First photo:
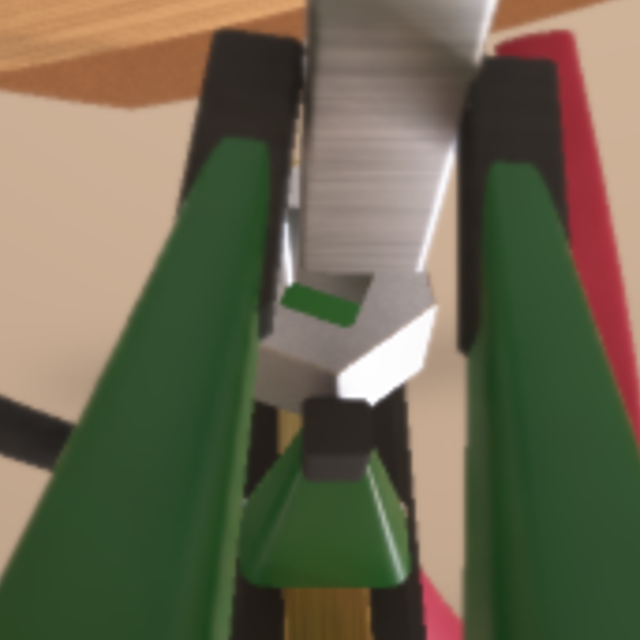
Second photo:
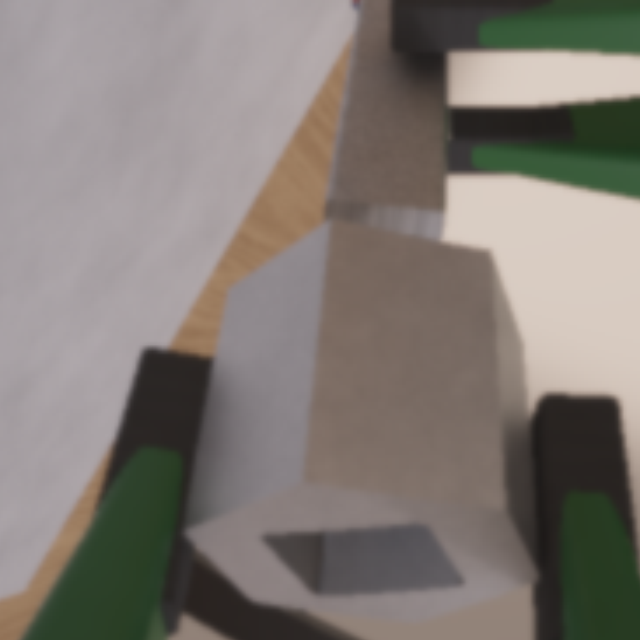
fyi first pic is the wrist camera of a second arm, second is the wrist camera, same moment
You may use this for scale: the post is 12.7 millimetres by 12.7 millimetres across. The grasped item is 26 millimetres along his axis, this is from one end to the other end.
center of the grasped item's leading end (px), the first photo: [316, 265]
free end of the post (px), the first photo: [359, 220]
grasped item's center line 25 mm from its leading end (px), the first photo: [317, 332]
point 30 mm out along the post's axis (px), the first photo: [347, 307]
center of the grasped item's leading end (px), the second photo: [379, 316]
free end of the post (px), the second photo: [380, 247]
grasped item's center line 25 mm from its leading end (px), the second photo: [366, 552]
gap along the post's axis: 13.2 mm
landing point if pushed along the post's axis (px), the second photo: [387, 220]
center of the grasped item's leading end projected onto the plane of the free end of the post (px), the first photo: [319, 222]
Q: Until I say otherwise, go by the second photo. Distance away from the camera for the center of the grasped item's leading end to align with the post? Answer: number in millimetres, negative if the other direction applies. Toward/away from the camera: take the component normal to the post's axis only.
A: 4.2
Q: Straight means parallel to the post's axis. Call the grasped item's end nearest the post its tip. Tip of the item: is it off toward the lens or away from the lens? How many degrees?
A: Toward the lens, 2°
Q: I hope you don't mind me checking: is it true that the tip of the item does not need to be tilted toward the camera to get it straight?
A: Yes
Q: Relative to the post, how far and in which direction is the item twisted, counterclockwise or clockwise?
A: It's twisted 21° counterclockwise.
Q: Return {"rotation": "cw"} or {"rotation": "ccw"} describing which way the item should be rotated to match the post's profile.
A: {"rotation": "cw"}
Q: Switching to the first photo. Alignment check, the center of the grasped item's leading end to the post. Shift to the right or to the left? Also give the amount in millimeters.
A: right, 4.1 mm
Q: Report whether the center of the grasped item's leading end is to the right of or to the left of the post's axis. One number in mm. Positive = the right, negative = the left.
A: -4.1
